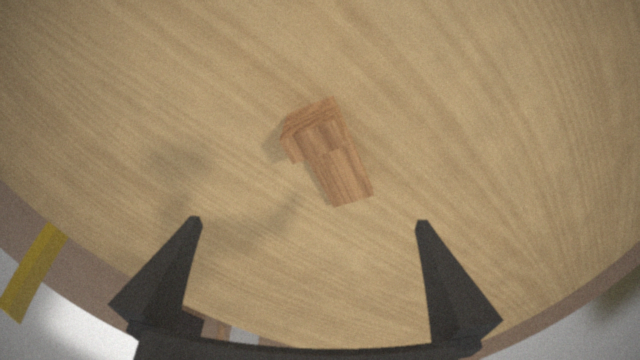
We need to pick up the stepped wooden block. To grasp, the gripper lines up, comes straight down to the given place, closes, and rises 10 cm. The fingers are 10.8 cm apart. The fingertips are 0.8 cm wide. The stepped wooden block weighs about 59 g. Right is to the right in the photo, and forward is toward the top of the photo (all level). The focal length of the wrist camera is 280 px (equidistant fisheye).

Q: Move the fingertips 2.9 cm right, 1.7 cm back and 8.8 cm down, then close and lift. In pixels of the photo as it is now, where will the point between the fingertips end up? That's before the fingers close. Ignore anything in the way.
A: (352, 153)

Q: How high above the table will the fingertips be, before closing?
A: 4.5 cm

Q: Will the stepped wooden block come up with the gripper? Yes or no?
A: No
